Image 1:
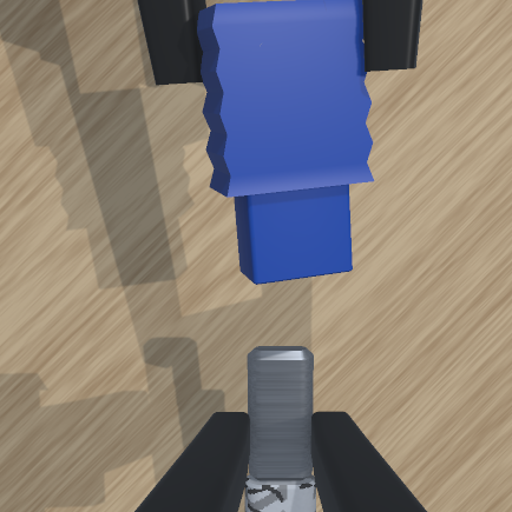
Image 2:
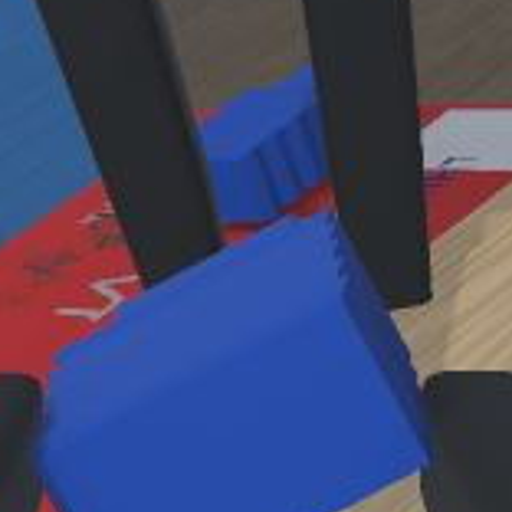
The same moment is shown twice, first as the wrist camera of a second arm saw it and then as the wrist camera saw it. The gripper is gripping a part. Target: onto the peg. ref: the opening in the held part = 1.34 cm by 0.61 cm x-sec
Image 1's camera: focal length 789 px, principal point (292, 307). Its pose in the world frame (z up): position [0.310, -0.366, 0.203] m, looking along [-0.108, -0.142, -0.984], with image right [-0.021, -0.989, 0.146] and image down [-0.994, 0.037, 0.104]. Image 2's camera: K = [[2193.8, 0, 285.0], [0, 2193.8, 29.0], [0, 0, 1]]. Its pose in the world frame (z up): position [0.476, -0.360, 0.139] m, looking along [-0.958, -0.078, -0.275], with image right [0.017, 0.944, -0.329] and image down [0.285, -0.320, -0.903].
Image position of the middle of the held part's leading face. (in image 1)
(295, 271)
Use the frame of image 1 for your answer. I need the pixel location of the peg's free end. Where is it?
(280, 348)
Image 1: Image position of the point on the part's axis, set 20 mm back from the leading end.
(288, 156)
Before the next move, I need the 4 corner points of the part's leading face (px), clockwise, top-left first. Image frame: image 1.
(239, 271), (332, 259), (354, 271), (254, 285)
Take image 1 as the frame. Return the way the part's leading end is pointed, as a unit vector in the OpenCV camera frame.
[0.06, 0.96, 0.29]
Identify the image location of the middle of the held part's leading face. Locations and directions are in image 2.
(232, 311)
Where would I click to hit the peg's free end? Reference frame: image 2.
(297, 377)
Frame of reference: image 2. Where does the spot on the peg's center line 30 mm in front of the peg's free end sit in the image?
(285, 483)
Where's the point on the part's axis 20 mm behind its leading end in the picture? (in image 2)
(232, 371)
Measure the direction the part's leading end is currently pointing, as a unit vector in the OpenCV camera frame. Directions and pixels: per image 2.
[-0.02, -0.10, 0.99]
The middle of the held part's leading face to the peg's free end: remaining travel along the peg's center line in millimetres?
18.2 mm
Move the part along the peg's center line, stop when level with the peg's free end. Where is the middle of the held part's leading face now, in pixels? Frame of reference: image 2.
(244, 262)
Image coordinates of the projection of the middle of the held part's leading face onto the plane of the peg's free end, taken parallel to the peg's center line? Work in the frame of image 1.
(295, 369)
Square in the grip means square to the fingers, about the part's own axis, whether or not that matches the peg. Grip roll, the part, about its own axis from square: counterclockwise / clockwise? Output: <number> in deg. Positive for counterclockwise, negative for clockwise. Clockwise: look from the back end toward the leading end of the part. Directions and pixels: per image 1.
28
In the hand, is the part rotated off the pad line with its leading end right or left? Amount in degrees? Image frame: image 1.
0°
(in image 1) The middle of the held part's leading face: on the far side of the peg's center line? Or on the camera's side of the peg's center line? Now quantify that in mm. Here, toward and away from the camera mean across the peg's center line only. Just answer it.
11.9 mm to the camera's side
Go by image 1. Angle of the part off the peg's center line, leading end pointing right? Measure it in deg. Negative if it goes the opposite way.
4
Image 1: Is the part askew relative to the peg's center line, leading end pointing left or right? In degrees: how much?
4° right
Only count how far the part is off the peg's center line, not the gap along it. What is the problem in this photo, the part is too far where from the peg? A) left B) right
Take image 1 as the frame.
B
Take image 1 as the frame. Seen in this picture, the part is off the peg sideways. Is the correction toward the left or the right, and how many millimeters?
Toward the left, 2.8 mm
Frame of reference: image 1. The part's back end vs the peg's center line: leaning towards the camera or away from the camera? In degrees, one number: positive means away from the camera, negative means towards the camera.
-1
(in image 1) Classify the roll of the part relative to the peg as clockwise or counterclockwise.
Counterclockwise
